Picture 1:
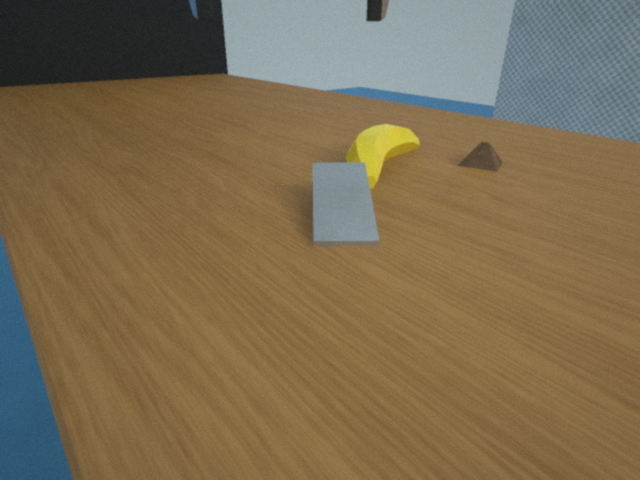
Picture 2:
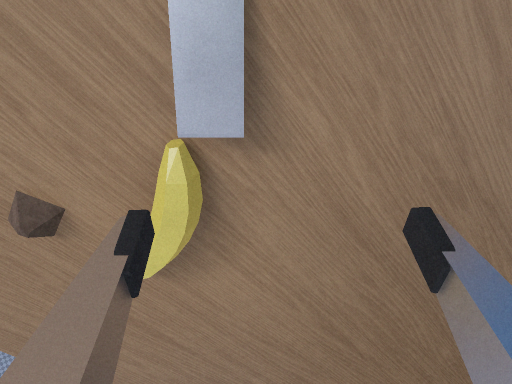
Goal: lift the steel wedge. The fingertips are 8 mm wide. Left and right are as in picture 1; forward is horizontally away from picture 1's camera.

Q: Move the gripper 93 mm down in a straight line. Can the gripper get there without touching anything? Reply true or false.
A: false
